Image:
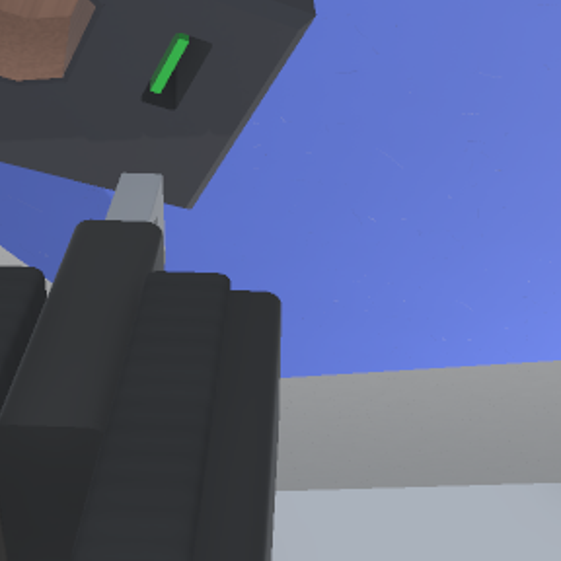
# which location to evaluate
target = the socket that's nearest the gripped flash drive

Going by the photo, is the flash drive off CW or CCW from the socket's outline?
It's off 25° CCW.
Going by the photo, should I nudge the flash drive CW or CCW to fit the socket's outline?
Nudge it 25° CW.
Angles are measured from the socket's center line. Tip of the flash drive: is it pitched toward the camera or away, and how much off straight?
Away, 15°
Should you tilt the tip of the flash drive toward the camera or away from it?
toward
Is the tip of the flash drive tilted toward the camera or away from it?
away
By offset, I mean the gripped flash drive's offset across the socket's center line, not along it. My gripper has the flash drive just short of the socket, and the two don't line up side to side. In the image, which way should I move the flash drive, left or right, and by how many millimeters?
Right, 3 mm
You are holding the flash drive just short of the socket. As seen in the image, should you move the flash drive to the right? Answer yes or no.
Yes
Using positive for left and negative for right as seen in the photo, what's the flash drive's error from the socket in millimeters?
+3 mm
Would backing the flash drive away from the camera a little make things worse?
Yes
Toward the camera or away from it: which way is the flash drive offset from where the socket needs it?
Away
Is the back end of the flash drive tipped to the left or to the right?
left
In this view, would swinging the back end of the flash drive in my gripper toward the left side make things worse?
Yes
